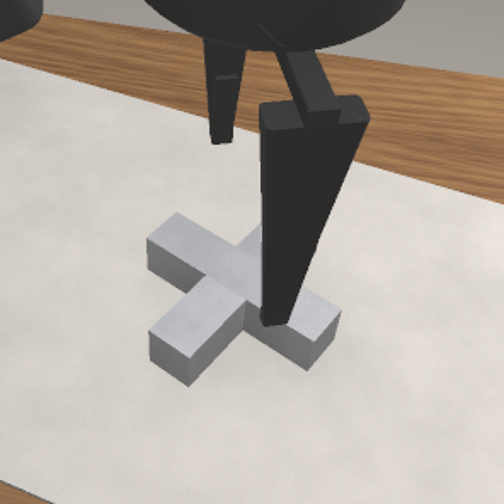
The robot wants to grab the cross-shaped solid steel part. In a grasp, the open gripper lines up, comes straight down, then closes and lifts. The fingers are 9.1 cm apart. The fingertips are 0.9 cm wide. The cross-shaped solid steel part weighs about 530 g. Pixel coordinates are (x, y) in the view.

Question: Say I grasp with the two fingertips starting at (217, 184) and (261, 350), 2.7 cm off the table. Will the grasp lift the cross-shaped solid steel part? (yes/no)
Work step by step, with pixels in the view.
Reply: Way in: clear.
Between the pads: nothing. They close 0.6 cm short of it.
Answer: no
